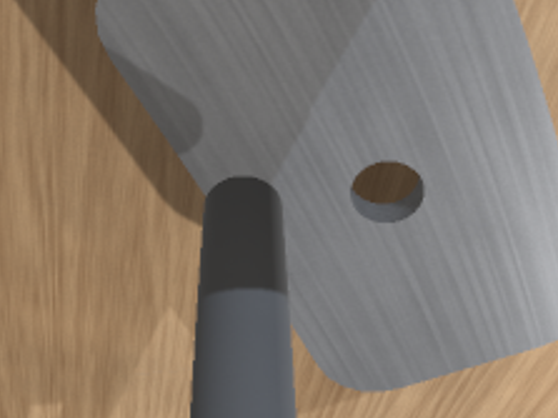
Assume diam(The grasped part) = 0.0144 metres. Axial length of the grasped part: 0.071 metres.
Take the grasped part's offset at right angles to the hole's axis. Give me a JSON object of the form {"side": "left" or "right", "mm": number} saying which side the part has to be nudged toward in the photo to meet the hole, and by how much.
{"side": "right", "mm": 27}
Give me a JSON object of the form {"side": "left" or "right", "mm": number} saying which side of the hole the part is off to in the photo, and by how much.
{"side": "left", "mm": 27}
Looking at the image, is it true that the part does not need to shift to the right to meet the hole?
No
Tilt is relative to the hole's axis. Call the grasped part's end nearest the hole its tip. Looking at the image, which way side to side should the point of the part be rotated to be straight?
Right
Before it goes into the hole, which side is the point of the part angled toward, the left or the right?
It's angled toward the left.
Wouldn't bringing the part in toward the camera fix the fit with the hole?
No
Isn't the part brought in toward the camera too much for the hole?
Yes
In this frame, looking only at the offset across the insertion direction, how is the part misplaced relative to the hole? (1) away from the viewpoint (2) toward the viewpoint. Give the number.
2
